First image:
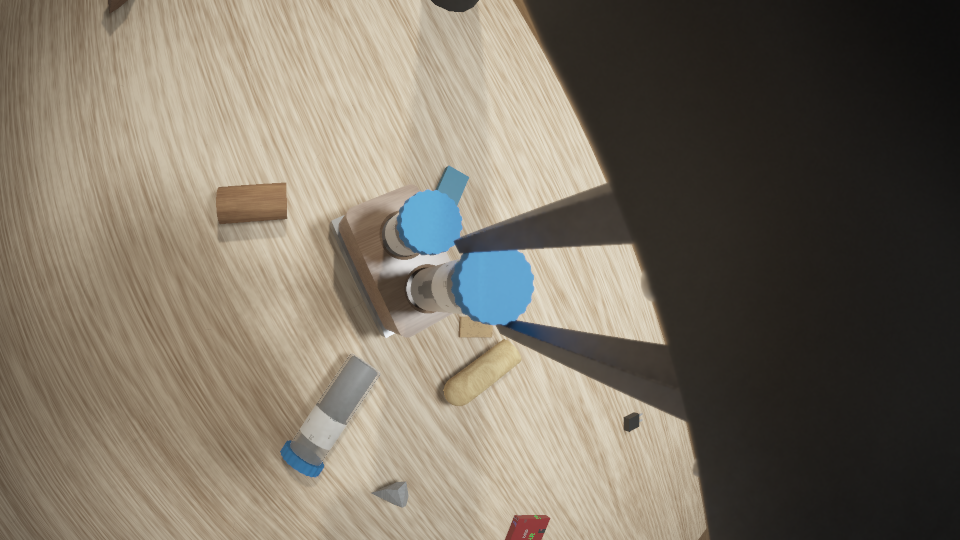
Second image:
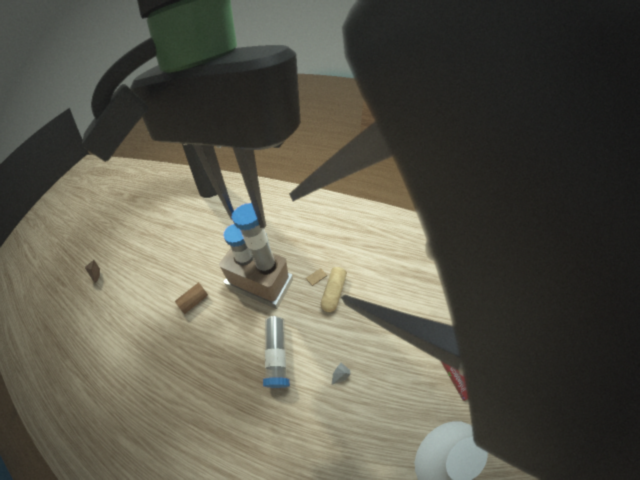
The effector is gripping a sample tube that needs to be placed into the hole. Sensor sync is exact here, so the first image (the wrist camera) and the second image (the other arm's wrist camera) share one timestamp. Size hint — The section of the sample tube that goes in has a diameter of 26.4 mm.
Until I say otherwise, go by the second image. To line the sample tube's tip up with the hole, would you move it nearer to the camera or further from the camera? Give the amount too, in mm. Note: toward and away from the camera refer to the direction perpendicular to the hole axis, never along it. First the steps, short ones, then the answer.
The second image: tip at (265, 262), hole at (266, 265)
The first image: tip at (431, 289), hole at (428, 288)
Let g be the gap along the axis, d the offset away from the second image's camera, and s the offset to the right in the second image
s ≈ -0.7 mm
In the second image it looks 4.0 mm out along the axis: 0.59 g + 0.81 d = 4.0
In the first image it looks 0.4 mm across the axis (down is positive): -0.92 d + 0.38 s = 0.4
Solving: g = 7.8 mm, d = -0.7 mm
Final answer: 0.7 mm further
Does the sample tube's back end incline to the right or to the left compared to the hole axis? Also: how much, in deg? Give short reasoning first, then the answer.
Tip at (265, 262)
50 mm back along its center line: (255, 238)
If it were straight, that would be at (258, 237)
The difference has a component of 3.0 px to the left
At about 0.84 px/mm, that's 3.0 / 0.84 = 3.6 mm
Its back end leans asin(3.6 / 50) = 4° that way, so its tip points to the right
Final answer: 4 deg left
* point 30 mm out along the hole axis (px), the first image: (446, 288)
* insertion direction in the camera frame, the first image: [-0.46, 0.05, 0.89]
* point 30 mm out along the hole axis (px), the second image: (262, 251)
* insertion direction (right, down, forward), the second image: [-0.01, 0.65, 0.76]
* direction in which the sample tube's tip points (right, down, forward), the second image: [0.05, 0.63, 0.77]
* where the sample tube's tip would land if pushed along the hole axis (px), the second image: (266, 265)
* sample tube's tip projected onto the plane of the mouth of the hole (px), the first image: (426, 289)
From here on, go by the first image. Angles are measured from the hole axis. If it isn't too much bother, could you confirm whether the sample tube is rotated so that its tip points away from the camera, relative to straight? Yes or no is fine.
Yes
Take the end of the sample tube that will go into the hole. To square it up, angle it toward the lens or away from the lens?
Toward the lens
